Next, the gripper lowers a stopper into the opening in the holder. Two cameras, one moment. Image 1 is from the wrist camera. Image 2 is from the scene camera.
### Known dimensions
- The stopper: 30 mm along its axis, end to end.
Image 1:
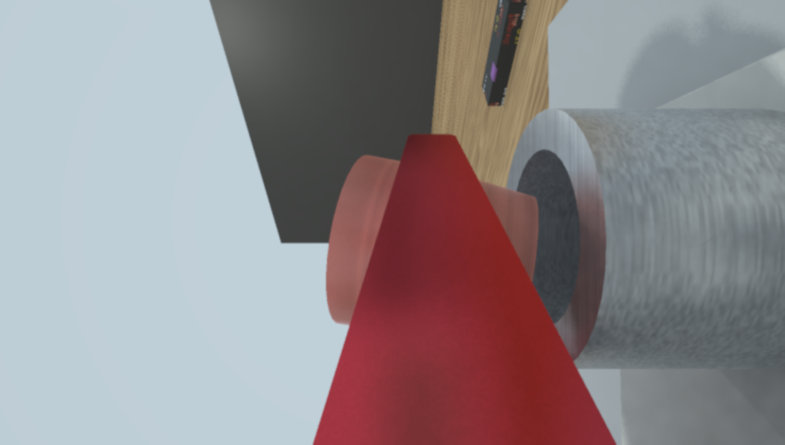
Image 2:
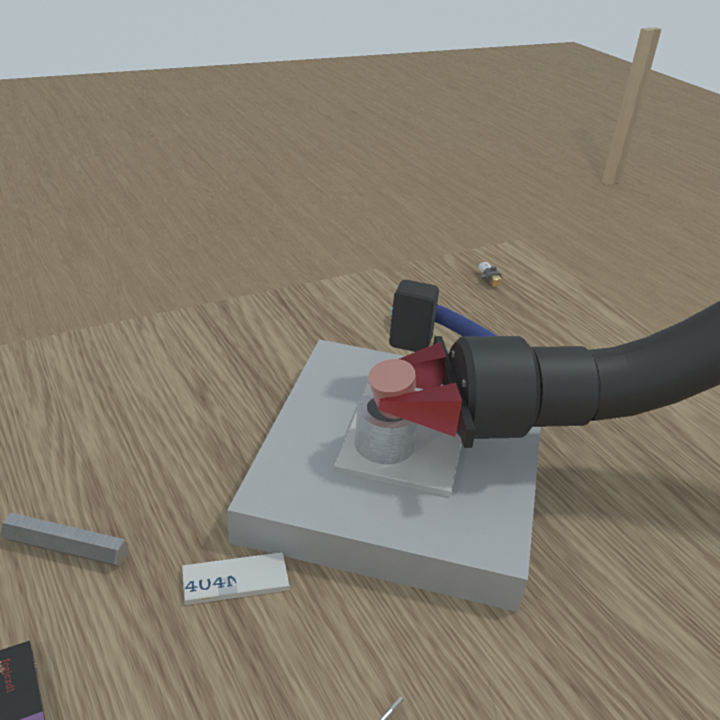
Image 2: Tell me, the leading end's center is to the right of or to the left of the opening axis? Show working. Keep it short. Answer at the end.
Leading end at (396, 405), opening at (388, 408)
Gap along the axis ≈ 3.1 mm
Pushed straight in, it lands at (395, 409)
Its miss has a component of 7.5 px to the right
Scale that way ≈ 1.44 px/mm
Offset = 7.5 / 1.44 = 5.2 mm
Answer: right

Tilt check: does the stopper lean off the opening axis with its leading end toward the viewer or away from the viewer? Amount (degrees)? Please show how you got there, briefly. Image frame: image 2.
If it were straight, the stopper would be seen about 52° from end-on
It's seen about 43° from end-on
Its tail end leans 52 - 43 = 9° toward the viewer, so its leading end points away from the viewer
Answer: away, 9 degrees

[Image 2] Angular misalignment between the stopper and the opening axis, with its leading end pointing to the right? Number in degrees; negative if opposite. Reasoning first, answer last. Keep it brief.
Leading end at (396, 405)
20 mm back along its center line: (393, 385)
If it were straight, that would be at (398, 382)
The difference has a component of 5.3 px to the left
At about 1.48 px/mm, that's 5.3 / 1.48 = 3.6 mm
Its tail end leans asin(3.6 / 20) = 10° that way, so its leading end points to the right
Answer: 10
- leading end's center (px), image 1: (522, 266)
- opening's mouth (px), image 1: (538, 236)
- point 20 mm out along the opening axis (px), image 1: (424, 236)
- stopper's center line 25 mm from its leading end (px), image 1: (382, 243)
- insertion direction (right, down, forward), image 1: [1.00, 0.00, 0.00]
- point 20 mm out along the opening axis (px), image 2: (390, 385)
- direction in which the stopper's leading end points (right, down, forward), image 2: [0.13, 0.72, 0.68]
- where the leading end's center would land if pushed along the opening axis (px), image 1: (540, 266)

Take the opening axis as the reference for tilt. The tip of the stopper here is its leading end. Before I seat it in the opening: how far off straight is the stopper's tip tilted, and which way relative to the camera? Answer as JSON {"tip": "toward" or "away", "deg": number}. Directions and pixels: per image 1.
{"tip": "toward", "deg": 11}
